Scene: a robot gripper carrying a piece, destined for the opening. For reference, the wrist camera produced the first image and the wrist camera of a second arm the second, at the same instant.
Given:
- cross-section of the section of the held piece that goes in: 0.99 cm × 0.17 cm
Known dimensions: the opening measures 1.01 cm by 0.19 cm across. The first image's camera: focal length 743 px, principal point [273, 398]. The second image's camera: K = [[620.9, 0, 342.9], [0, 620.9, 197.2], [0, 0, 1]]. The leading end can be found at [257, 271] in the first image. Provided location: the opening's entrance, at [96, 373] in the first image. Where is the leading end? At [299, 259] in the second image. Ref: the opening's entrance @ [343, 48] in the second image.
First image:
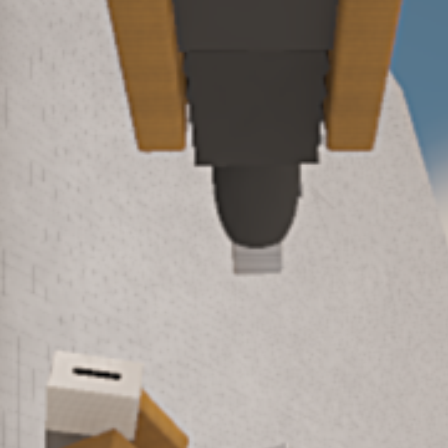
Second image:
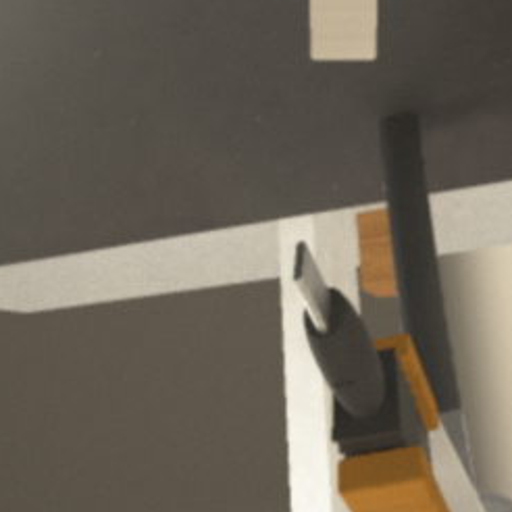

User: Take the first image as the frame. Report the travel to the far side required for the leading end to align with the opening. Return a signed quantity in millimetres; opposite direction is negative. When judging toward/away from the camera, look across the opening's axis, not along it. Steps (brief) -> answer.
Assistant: The first image: leading end at [257, 271], opening at [96, 373]
The second image: leading end at [299, 259], opening at [343, 48]
Let g be the gap along the axis, d the offset away from the first image's camera, and s the offset to the right in the first image
s ≈ 28.6 mm
In the first image it looks 23.6 mm out along the axis: 0.69 g + 0.72 d - 0.09 s = 23.6
In the second image it looks 33.7 mm out along the axis: 0.98 g + 0.01 d + 0.19 s = 33.7
Solving: g = 28.8 mm, d = 8.8 mm
Answer: -8.8
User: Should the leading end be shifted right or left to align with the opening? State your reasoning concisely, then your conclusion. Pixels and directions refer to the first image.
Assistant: Leading end at [257, 271], opening at [96, 373]
Gap along the axis ≈ 28.7 mm
Pushed straight in, it lands at [230, 369]
Its miss has a component of 130.2 px right
Scale that way ≈ 4.55 px/mm
Offset = 130.2 / 4.55 = 28.6 mm
Answer: Left
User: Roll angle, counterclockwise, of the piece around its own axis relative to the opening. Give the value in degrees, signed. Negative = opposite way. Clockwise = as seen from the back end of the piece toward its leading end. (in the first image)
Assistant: 3
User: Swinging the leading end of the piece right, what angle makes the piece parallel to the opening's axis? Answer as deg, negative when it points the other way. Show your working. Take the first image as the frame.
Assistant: Leading end at [257, 271]
50 mm back along its center line: [255, 67]
If it were straight, that would be at [327, 16]
The difference has a component of 66.7 px left
At about 6.79 px/mm, that's 66.7 / 6.79 = 9.8 mm
Its back end leans asin(9.8 / 50) = 11° that way, so its leading end points right
Answer: -11
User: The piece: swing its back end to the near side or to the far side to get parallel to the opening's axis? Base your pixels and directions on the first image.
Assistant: Far side
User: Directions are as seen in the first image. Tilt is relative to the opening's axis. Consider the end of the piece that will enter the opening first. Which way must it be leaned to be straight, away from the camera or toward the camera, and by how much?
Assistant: Toward the camera, 19°
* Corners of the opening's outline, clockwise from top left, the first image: [74, 367], [120, 373], [119, 380], [72, 373]
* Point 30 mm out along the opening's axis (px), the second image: [343, 194]
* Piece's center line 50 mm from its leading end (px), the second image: [381, 424]
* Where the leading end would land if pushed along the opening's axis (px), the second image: [293, 88]
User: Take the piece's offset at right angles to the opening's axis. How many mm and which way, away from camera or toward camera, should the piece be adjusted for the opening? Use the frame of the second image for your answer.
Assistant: 28.9 mm away from the camera.
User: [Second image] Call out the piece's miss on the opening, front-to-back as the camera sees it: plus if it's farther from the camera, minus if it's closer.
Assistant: -28.9 mm
